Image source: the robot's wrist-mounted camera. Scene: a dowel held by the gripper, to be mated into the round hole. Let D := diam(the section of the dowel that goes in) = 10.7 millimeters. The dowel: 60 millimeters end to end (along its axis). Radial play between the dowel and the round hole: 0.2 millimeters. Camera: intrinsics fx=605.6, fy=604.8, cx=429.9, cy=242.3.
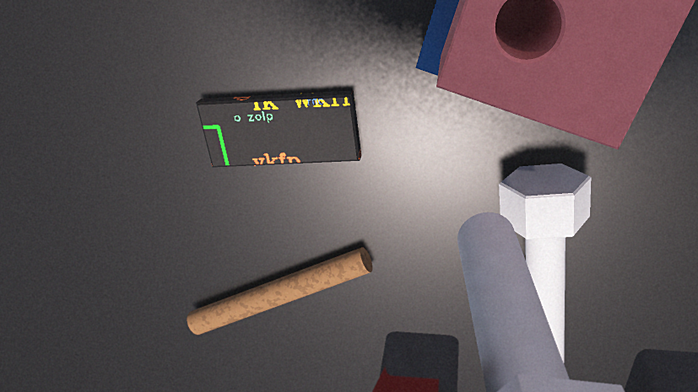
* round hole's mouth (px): [528, 26]
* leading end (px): [486, 237]
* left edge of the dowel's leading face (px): [458, 244]
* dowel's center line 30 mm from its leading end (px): [515, 341]
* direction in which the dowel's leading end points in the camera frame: [-0.06, -0.50, 0.86]
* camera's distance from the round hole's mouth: 10.9 cm
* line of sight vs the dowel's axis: 30.7°
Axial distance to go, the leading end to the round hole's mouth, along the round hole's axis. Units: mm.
Unclear from nearly end-on: roughly 0 to 12 mm. A side view would help.
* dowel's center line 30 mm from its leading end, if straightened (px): [493, 338]
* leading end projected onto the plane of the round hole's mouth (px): [484, 217]
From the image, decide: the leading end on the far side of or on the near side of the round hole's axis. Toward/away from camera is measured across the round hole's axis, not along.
far side
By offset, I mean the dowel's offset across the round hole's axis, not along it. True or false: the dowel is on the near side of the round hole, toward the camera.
False
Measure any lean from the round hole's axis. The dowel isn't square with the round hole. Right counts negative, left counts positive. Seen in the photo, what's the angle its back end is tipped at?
-5.6°
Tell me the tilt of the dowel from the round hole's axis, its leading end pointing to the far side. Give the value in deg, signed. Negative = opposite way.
-2.4
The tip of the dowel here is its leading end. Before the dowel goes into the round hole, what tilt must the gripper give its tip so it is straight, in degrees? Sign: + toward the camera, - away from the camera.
-2.4°
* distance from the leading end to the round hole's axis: 36.5 mm
